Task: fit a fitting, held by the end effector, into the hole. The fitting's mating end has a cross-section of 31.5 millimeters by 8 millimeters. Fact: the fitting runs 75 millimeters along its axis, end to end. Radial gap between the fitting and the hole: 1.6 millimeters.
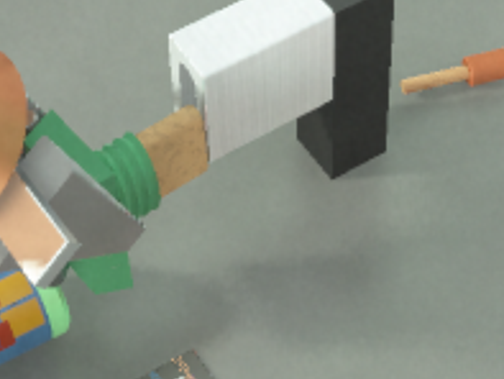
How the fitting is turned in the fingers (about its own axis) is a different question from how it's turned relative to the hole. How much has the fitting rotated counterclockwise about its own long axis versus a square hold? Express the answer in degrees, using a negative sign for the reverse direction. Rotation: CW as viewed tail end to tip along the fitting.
-1.9
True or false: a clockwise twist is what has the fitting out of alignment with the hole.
False
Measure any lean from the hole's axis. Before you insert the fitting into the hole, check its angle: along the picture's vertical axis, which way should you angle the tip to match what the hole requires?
Down
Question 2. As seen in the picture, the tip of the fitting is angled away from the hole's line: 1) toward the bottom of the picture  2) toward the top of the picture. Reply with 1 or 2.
2
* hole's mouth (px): [188, 100]
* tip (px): [198, 137]
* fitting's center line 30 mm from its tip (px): [125, 180]
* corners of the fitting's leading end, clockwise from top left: [188, 101], [202, 114], [208, 172], [195, 159]
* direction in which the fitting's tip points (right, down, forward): [0.78, -0.47, 0.42]
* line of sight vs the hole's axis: 72.8°
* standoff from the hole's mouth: 0.0022 m
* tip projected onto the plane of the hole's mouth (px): [204, 134]
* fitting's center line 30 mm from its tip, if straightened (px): [122, 176]
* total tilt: 4.7°
